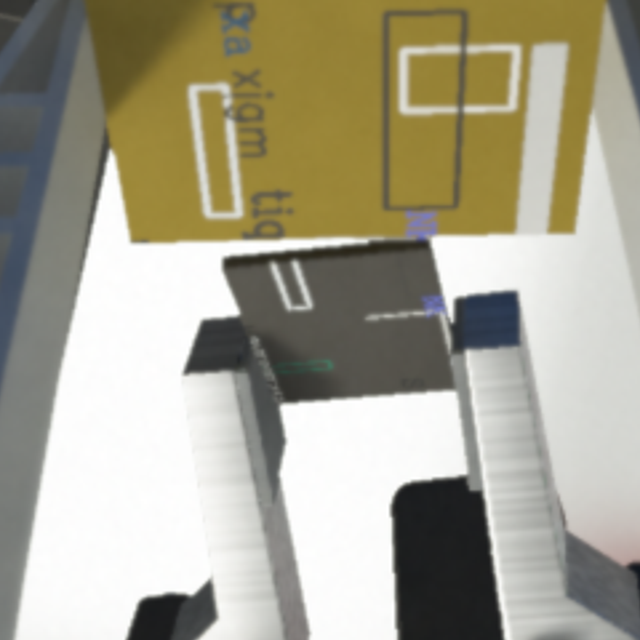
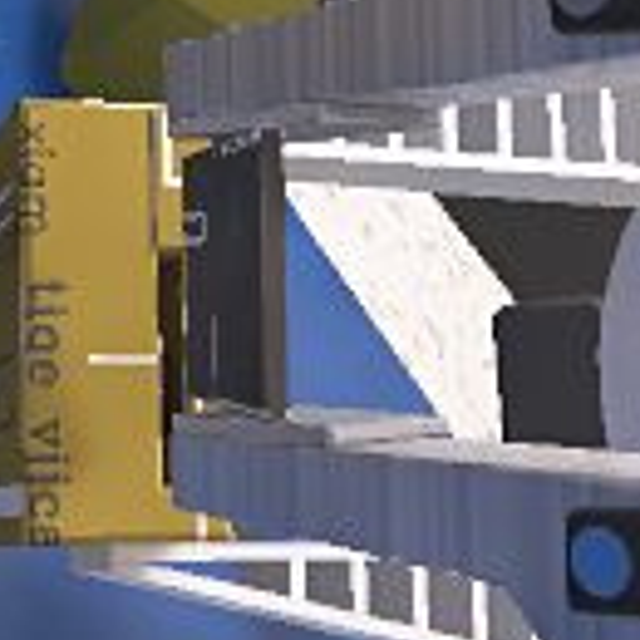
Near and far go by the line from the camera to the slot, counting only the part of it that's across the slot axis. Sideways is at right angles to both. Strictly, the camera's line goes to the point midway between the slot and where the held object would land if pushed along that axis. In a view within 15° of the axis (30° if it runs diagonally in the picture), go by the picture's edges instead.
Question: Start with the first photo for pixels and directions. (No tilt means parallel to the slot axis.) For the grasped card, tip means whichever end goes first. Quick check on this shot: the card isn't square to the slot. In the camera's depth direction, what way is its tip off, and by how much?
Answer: Toward the camera, 5.0°
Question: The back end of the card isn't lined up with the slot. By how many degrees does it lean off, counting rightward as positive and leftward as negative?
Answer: +8.8°
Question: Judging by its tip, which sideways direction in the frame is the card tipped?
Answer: Left
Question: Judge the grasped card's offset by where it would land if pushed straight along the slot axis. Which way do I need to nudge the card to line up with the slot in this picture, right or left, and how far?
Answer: Right, 8.5 mm
